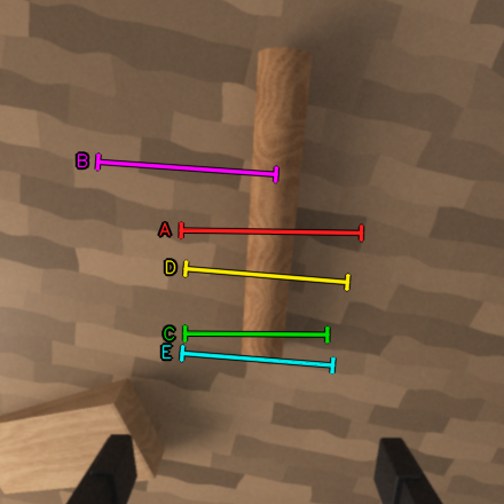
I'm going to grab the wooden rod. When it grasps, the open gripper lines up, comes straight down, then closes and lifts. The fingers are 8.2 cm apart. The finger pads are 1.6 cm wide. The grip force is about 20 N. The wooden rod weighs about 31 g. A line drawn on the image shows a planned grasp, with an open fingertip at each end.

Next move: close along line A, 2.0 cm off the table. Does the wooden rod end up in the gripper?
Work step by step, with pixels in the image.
Open fingertips: [181, 230] and [361, 233]
Way in: clear.
The fingers overlap it by 0.2 cm from their tips.
They meet a corner or a slope.
That's too steep for friction to hold.
Answer: No
